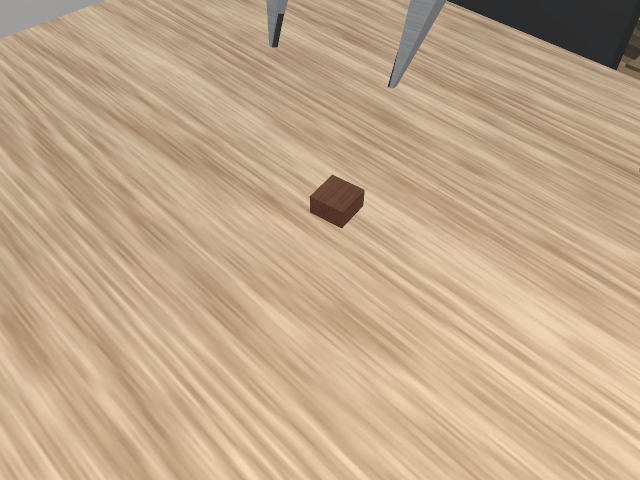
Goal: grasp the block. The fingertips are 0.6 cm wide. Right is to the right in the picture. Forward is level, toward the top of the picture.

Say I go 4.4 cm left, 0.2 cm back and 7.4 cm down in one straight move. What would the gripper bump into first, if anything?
Nothing
